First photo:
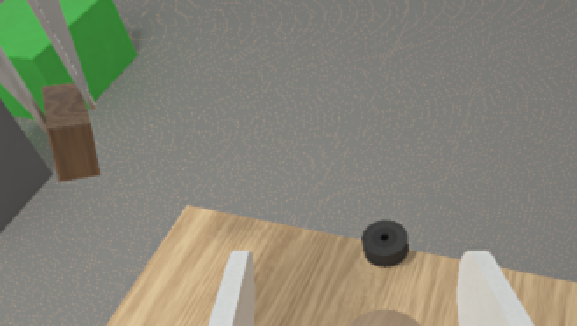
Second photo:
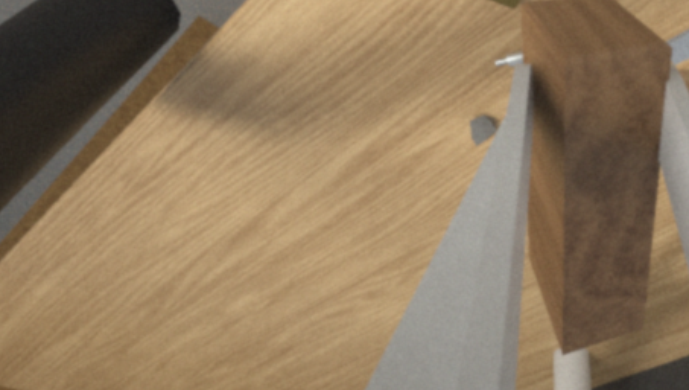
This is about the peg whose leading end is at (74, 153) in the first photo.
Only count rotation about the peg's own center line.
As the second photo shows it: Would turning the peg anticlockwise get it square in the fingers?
no
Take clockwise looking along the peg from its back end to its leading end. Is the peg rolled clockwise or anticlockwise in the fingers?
anticlockwise
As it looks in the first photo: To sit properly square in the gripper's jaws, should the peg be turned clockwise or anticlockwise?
anticlockwise
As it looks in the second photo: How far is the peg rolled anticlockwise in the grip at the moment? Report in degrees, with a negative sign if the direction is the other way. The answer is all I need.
18.5
